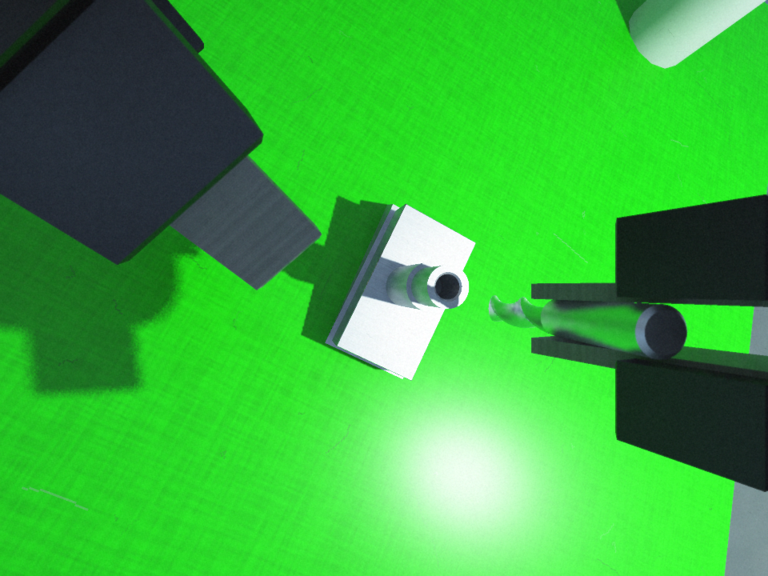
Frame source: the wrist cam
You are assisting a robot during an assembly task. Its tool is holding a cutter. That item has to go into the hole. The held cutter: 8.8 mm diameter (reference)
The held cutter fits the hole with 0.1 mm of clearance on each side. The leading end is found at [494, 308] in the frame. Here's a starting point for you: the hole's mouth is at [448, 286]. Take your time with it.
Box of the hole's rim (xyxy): [436, 274, 460, 299]
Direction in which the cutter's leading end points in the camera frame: [-0.09, 0.00, 1.00]
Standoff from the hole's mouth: 11.6 mm
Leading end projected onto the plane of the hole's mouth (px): [478, 306]
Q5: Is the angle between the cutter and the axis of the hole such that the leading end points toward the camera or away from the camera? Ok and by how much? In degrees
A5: 7.2° away
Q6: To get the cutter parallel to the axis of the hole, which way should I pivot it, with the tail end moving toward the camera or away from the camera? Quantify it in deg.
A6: 7.2° away
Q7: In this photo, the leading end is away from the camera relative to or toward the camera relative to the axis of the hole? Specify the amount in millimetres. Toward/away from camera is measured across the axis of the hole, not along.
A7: 12.2 mm away
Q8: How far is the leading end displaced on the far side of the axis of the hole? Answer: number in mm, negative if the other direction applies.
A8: 12.2
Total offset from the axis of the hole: 13.7 mm
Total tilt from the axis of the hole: 7.2°
